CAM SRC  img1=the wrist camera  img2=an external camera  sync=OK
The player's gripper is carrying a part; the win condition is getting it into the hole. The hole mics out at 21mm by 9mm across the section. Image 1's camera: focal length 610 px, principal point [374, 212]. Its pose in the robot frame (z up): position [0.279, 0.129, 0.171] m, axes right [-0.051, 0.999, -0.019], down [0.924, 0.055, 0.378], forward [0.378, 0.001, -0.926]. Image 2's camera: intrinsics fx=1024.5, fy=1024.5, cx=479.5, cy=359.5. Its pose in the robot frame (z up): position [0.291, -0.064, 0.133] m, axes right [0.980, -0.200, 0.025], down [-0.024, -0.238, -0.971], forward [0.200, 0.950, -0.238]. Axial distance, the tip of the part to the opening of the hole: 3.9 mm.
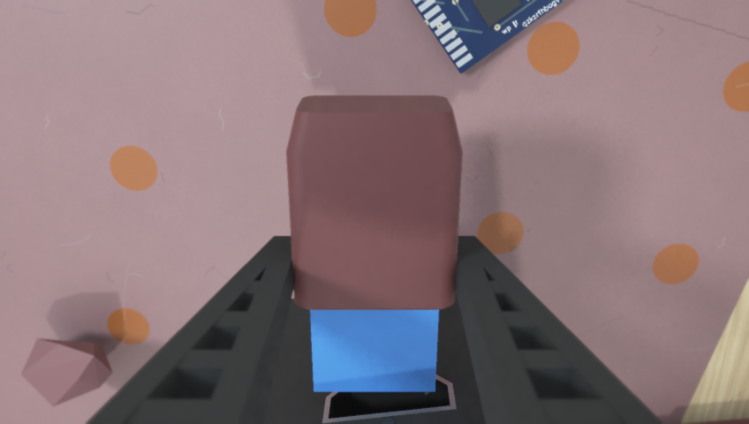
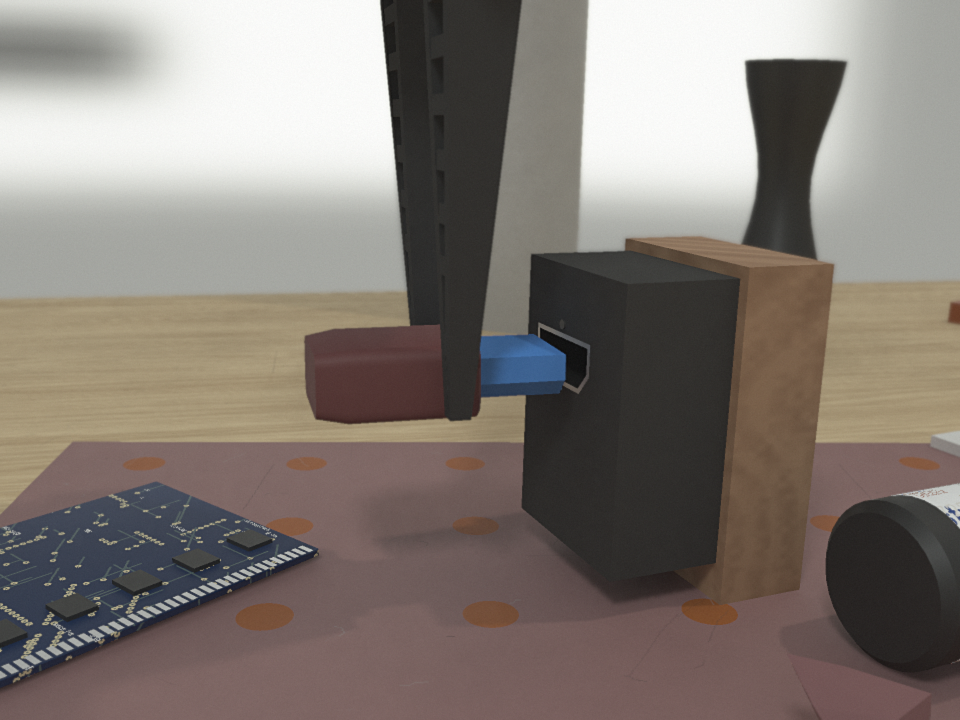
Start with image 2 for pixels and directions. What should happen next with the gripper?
Tilt the part's back end 8° closer to the camera, pivoting on its tip. Shift the part 1 mm up in the image and 2 mm farther from the camera. Then push it straight in.
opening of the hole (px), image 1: [388, 395]
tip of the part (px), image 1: [374, 377]
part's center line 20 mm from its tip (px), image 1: [374, 275]
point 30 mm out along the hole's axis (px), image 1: [362, 243]
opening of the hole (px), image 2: [562, 358]
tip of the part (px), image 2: [549, 364]
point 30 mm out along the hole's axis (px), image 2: [425, 369]
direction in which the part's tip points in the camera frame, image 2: [0.97, -0.05, 0.25]
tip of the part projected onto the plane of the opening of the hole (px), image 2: [566, 362]
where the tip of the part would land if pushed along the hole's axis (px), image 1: [377, 395]
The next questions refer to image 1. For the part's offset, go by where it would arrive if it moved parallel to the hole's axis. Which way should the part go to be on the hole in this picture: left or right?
right
